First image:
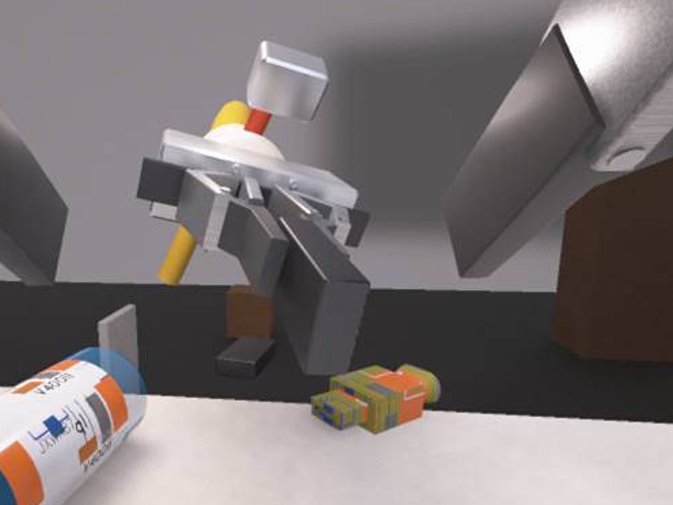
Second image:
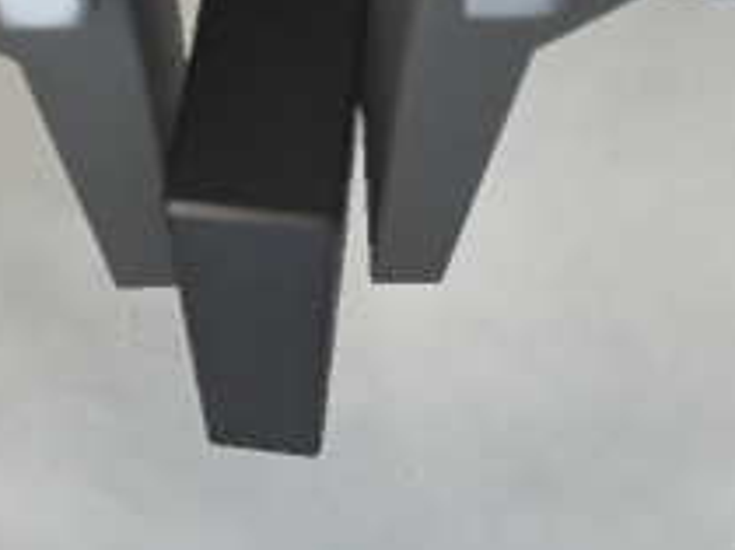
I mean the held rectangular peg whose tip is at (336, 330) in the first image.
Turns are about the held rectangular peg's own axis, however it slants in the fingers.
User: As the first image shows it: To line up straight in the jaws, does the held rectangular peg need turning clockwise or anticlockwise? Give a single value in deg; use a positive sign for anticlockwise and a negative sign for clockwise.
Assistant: -8
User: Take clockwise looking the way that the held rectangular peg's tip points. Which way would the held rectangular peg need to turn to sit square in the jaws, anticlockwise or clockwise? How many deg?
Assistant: Anticlockwise, 8 degrees
